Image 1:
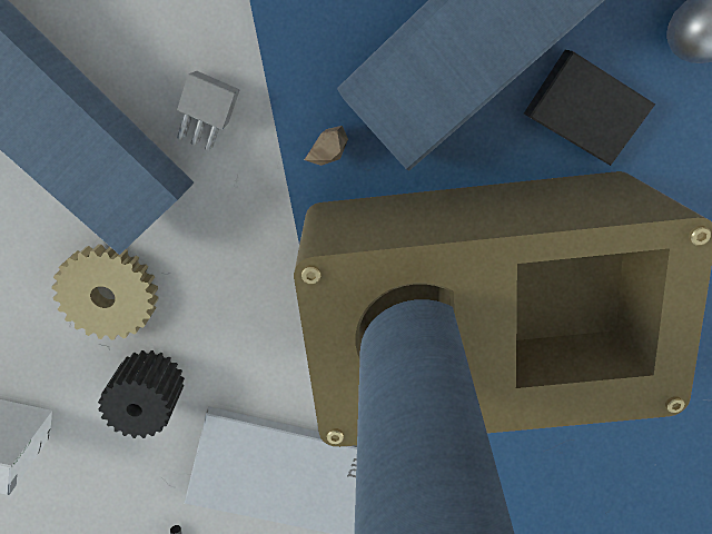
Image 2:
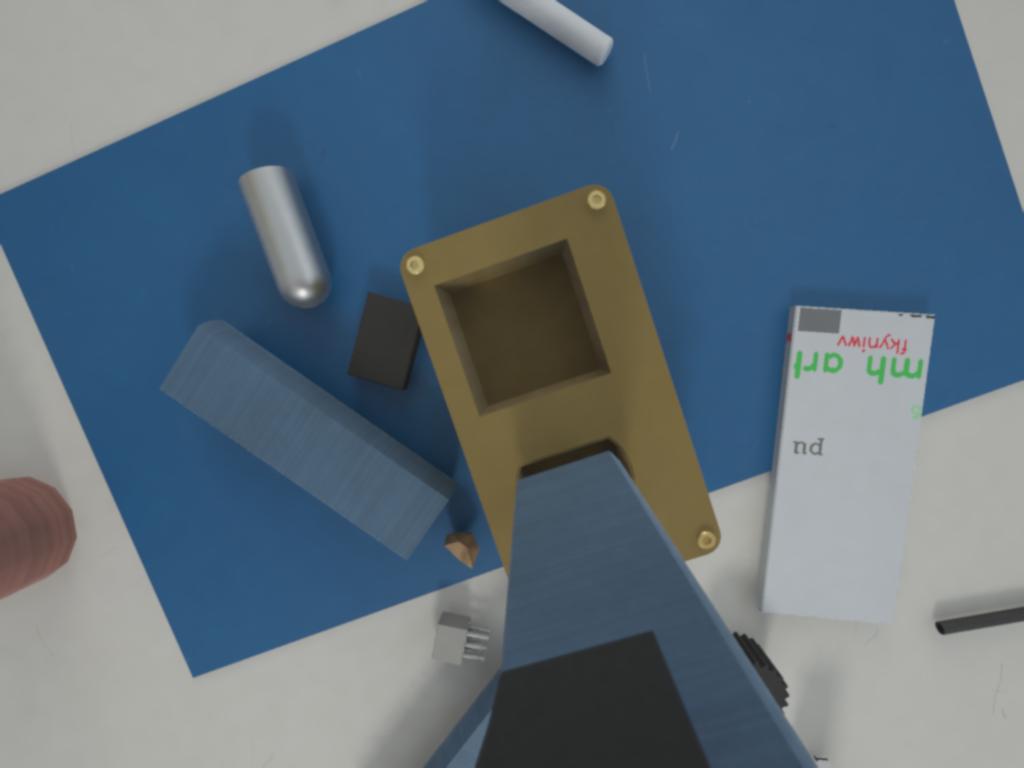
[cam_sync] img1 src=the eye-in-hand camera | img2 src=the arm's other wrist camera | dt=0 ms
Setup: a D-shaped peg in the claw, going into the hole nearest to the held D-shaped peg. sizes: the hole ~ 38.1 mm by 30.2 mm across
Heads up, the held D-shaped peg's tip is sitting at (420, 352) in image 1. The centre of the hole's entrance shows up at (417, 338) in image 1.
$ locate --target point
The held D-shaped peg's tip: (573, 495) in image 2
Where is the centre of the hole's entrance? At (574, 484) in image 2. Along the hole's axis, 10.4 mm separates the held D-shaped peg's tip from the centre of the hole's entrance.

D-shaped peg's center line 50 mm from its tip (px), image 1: (437, 474)
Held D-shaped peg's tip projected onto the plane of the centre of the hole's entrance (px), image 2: (571, 486)
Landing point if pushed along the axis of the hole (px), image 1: (416, 335)
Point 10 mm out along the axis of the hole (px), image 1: (421, 355)
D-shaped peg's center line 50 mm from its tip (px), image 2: (592, 571)
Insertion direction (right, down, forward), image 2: [0.05, -0.08, 1.00]
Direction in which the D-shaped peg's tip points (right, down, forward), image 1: [0.02, -0.41, 0.91]
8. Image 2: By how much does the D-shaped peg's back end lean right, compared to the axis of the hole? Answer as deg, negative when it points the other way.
0
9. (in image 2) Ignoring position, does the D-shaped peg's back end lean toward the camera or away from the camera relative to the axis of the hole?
Away
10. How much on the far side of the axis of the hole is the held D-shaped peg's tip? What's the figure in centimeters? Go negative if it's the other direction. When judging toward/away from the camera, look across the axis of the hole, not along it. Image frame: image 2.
+0.04
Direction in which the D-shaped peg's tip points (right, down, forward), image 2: [0.04, -0.12, 0.99]
